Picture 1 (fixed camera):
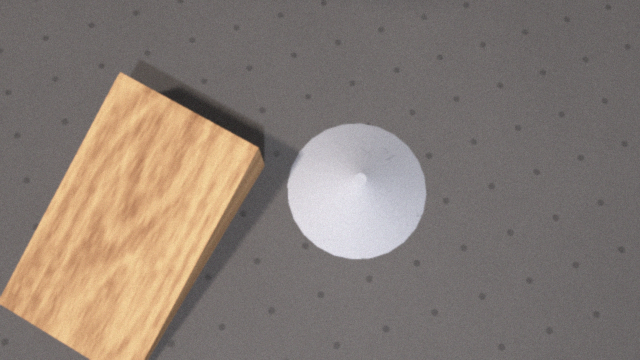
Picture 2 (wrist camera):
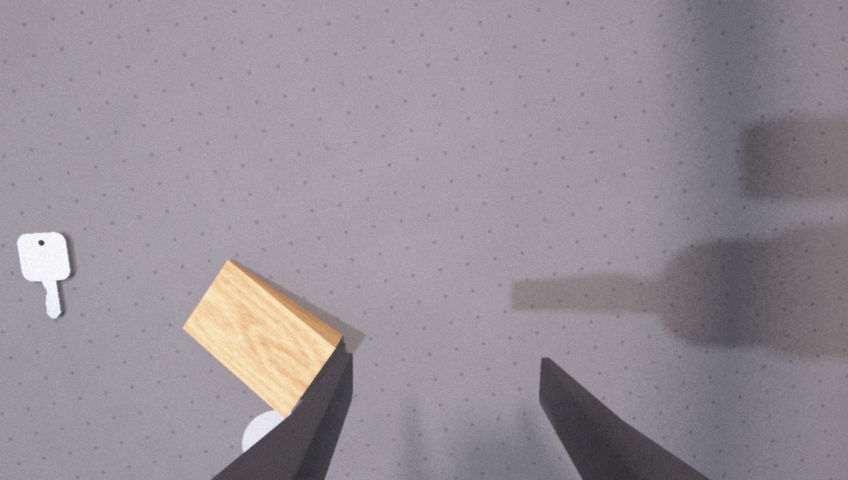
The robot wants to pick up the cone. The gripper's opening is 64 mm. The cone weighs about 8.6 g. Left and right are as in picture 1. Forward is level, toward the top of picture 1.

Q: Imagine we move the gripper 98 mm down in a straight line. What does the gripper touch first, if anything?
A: Nothing
